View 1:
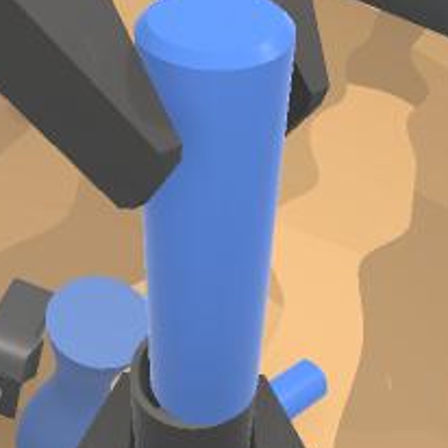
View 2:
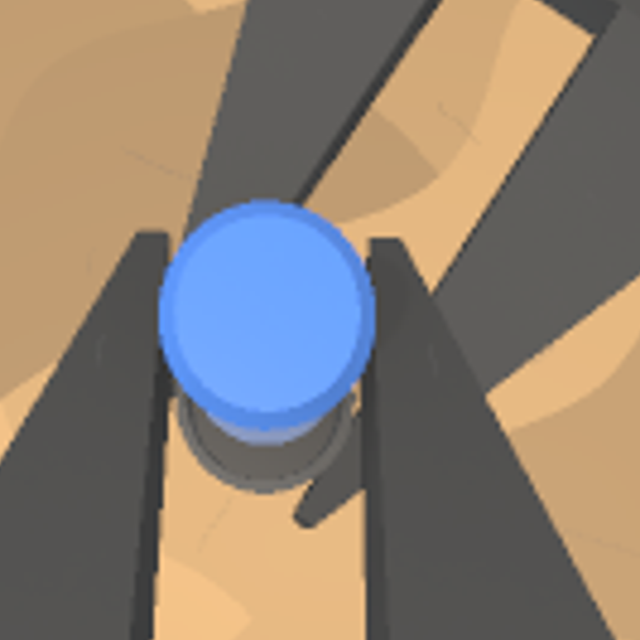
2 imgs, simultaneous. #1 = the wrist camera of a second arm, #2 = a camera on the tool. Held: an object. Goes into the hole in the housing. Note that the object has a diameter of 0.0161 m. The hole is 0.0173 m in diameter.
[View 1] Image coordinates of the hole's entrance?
(193, 370)
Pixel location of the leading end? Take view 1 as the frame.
(203, 380)
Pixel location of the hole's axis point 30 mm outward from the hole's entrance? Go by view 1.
(195, 233)
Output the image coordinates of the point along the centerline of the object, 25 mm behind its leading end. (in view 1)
(207, 268)
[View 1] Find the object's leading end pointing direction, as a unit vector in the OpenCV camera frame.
[-0.01, 0.79, 0.61]
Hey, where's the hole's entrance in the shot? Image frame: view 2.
(264, 394)
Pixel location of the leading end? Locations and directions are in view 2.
(265, 364)
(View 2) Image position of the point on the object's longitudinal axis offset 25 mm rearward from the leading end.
(266, 348)
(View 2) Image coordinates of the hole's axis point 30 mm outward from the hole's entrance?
(265, 379)
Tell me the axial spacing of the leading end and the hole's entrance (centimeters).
0.11
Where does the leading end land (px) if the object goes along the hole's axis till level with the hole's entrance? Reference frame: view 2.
(265, 365)
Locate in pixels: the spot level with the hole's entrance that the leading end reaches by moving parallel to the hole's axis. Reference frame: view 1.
(203, 384)
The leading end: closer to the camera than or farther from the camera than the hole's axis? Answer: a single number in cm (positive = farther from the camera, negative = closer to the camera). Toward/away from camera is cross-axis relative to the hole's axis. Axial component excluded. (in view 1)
-0.25
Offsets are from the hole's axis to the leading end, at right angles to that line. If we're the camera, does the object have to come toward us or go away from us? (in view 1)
away from us
